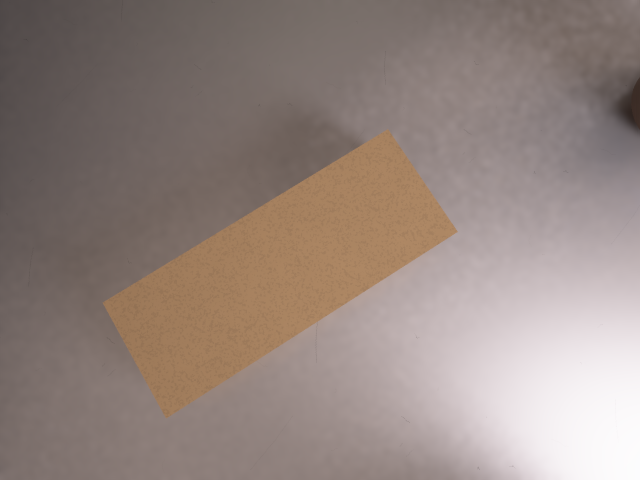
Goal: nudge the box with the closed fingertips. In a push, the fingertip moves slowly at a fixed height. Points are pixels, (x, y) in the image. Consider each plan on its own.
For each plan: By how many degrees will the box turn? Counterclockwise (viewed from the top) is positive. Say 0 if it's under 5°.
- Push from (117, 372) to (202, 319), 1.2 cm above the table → 0
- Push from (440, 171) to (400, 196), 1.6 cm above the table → 0
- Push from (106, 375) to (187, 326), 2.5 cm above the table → 0
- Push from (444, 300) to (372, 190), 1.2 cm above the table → 25
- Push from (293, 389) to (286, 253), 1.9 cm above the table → 0
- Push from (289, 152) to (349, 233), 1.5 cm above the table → -23
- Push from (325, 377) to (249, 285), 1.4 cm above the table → -24
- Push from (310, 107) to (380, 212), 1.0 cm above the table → -21
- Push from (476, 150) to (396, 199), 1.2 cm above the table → 0
